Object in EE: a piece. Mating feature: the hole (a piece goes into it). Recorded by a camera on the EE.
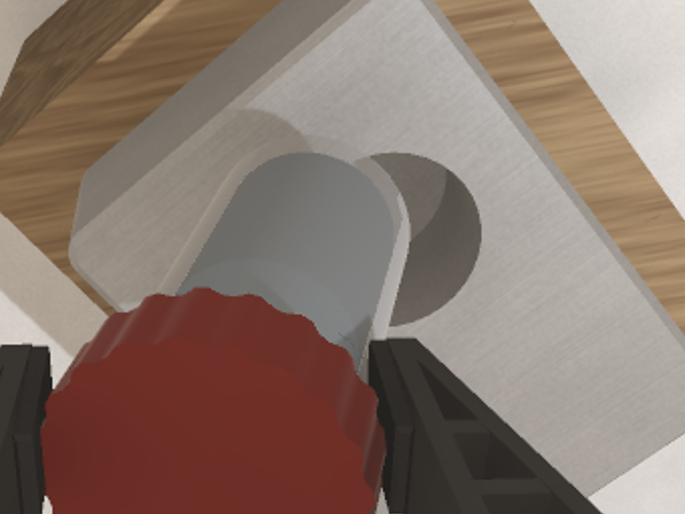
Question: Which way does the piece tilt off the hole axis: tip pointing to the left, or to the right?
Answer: Right
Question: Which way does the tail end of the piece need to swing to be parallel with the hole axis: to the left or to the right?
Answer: Right
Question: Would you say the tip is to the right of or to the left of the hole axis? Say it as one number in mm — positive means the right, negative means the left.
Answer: -9.7
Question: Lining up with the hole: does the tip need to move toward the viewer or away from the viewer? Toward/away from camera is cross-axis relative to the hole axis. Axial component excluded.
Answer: Away
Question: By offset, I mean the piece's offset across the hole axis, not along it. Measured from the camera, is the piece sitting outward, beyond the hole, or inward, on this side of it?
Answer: Inward
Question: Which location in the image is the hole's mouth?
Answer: [387, 243]
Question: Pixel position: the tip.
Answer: [312, 226]
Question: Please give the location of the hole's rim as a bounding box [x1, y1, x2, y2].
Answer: [293, 152, 481, 327]
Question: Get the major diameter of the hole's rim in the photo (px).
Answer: 190 px
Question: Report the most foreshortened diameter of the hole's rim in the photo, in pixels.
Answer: 170 px
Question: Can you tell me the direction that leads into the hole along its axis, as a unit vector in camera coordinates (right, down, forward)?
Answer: [-0.06, -0.49, 0.87]
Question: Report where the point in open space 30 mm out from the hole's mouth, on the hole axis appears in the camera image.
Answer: [422, 333]
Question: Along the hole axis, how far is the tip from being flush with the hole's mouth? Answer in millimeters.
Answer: 11.7 mm
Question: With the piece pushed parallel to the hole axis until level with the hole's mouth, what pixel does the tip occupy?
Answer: [304, 196]
